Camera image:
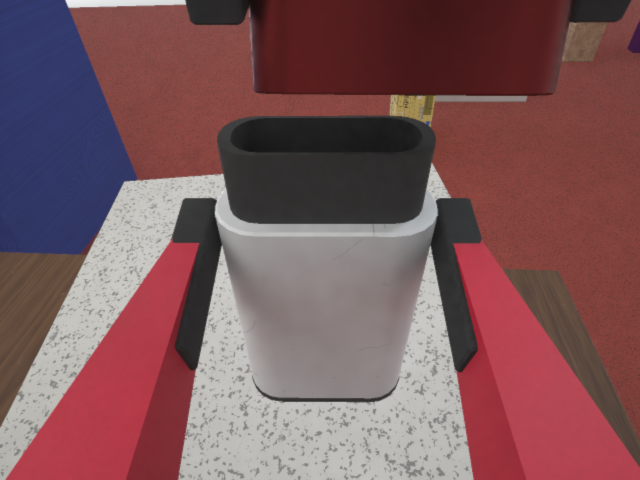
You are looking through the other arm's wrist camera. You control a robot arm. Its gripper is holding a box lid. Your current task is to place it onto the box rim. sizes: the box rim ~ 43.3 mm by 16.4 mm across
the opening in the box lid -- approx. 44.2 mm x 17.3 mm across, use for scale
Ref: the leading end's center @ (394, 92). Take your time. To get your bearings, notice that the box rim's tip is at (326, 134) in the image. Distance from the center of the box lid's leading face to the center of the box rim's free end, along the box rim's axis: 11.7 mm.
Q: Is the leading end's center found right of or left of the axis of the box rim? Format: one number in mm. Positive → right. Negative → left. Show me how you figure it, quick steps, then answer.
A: Leading end at (394, 92), box rim at (326, 134)
Gap along the axis ≈ 11.7 mm
Pushed straight on, it lands at (387, 155)
Its miss has a component of 62.5 px right
Scale that way ≈ 5.22 px/mm
Offset = 62.5 / 5.22 = 12.0 mm
Answer: 12.0
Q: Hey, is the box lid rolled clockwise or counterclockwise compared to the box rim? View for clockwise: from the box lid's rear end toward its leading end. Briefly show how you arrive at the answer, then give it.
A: Across its leading end, its midline runs from (259, 91) to (549, 93)
Matched to the box rim, that would run from (252, 92) to (538, 92)
So it's rolled about 11° clockwise
Answer: Clockwise
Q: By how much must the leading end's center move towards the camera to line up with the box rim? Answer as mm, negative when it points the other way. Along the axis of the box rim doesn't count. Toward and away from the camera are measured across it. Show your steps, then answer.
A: Leading end at (394, 92), box rim at (326, 134)
Gap along the axis ≈ 11.7 mm
Pushed straight on, it lands at (387, 155)
Its miss has a component of 18.5 px towards the camera
Scale that way ≈ 2.58 px/mm
Offset = 18.5 / 2.58 = 7.2 mm
Answer: -7.2
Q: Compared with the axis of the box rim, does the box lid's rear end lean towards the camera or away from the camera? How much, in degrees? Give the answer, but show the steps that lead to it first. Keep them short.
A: If it were straight, the box lid would be seen about 68° from end-on
It's seen about 88° from end-on
Its rear end leans 88 - 68 = 20° away from the camera, so its leading end points towards the camera
Answer: Away, 20 degrees
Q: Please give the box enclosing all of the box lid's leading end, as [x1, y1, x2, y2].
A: [254, 90, 552, 96]
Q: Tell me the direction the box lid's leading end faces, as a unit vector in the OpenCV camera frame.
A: [0.00, 0.93, 0.37]
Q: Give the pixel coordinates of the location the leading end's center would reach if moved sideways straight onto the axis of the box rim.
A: (326, 74)
